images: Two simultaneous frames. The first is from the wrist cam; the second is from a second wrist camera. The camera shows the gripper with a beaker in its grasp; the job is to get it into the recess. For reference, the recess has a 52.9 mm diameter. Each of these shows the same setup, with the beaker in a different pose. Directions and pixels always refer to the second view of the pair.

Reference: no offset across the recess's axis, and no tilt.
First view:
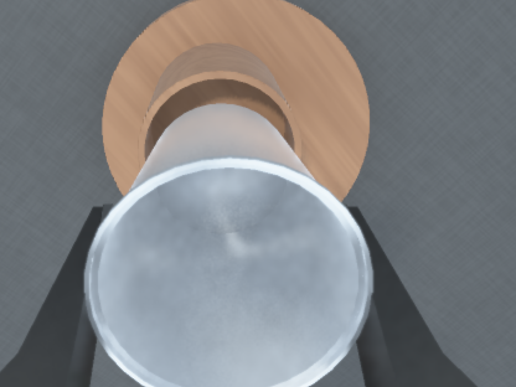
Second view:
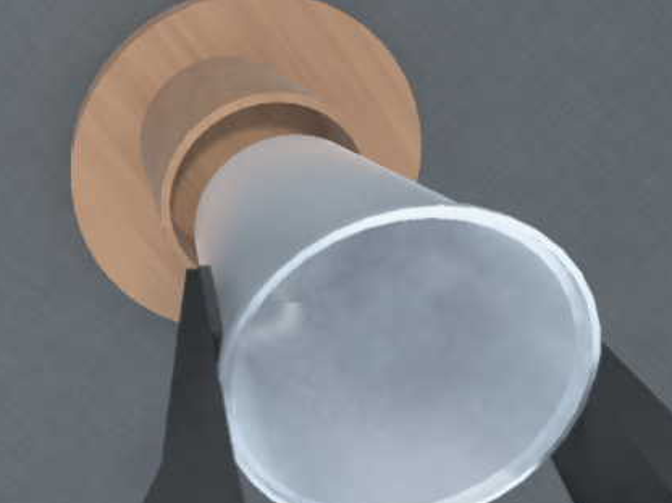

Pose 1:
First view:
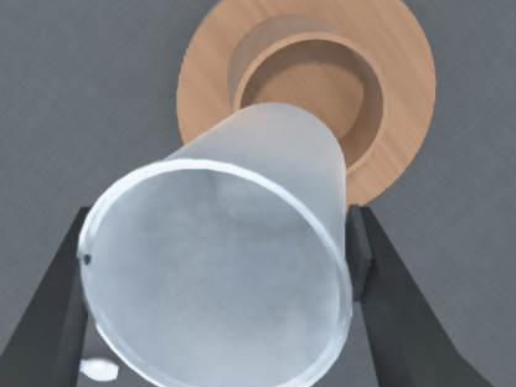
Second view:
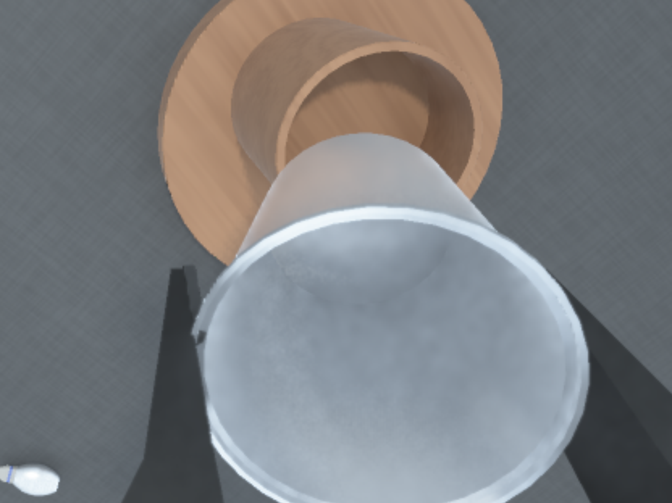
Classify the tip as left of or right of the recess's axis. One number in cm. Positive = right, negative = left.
-1.70
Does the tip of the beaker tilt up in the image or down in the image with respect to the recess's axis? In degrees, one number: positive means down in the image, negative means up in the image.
-1
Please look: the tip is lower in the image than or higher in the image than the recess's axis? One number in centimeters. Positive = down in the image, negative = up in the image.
0.99
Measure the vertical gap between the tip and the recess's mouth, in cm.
3.59 cm

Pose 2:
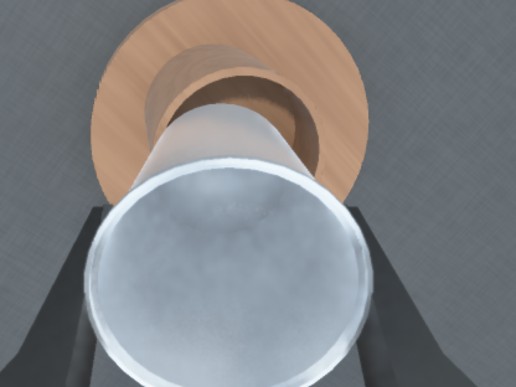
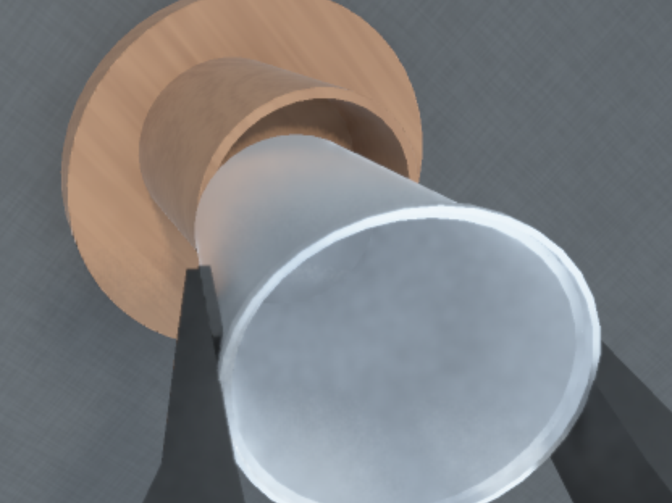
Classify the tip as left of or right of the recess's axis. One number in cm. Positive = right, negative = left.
-0.72
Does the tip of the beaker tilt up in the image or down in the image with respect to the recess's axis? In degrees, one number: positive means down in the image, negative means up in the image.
-2
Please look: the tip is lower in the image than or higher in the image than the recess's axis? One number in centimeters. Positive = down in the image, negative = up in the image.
0.38
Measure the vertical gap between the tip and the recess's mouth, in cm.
0.32 cm

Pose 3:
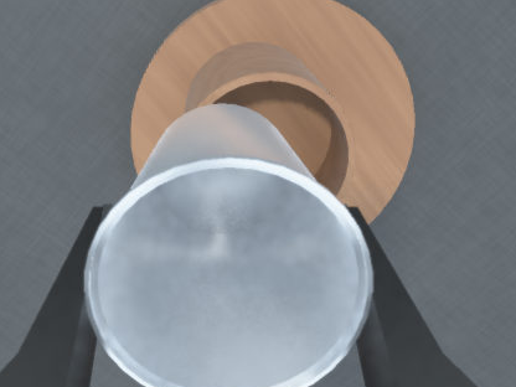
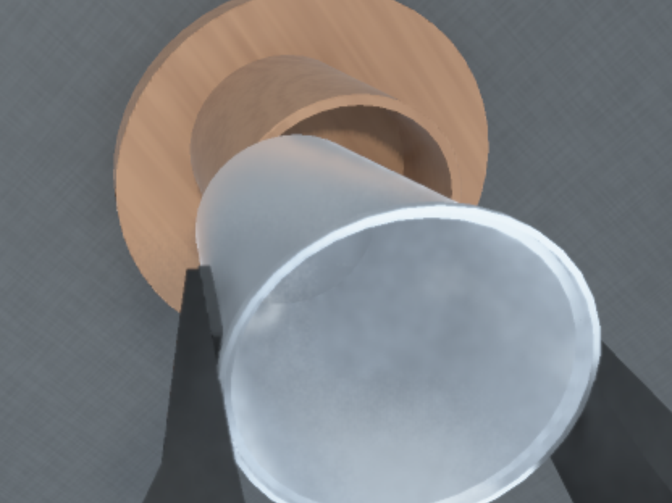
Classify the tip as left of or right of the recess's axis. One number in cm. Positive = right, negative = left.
-1.49
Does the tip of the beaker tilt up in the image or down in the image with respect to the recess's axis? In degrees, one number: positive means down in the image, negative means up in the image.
0
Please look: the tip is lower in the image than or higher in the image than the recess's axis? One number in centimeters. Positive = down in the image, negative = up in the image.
0.25
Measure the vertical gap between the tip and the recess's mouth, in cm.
0.29 cm

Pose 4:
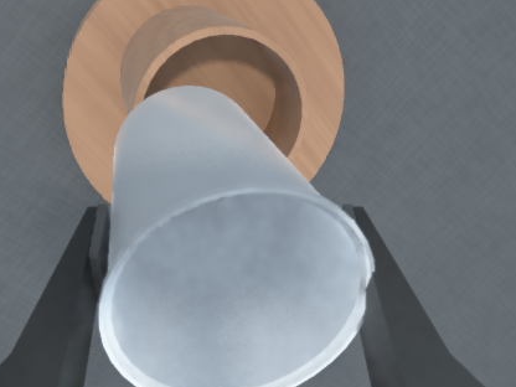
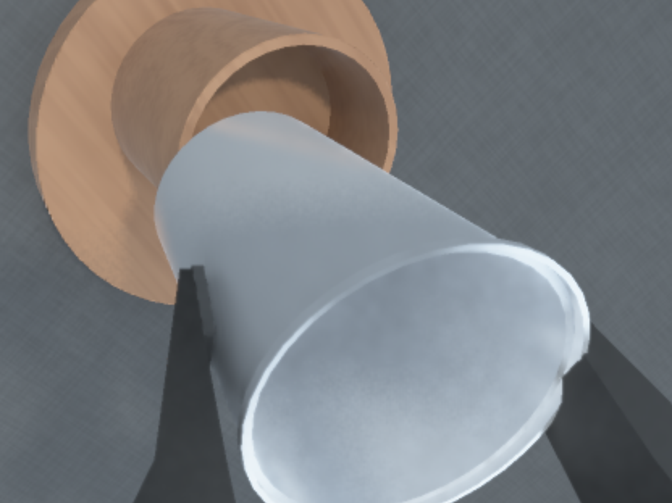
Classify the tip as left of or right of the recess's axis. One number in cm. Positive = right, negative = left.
-1.31
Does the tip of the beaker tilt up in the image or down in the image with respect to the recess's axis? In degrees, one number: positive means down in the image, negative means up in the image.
-8
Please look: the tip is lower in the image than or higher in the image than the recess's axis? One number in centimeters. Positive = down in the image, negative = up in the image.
0.92
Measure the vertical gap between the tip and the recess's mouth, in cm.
0.44 cm
